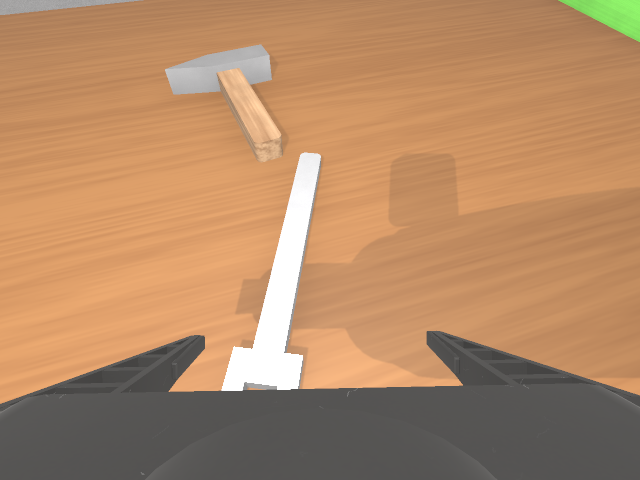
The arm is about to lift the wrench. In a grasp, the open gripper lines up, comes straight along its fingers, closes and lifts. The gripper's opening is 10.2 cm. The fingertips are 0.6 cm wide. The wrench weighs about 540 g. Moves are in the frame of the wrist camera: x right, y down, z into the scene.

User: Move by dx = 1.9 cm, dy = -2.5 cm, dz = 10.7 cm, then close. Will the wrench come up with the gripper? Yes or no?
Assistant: No

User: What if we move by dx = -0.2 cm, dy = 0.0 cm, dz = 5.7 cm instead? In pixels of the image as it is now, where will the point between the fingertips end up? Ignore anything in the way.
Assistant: (314, 313)

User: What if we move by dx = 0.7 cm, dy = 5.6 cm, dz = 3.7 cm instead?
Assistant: (328, 419)
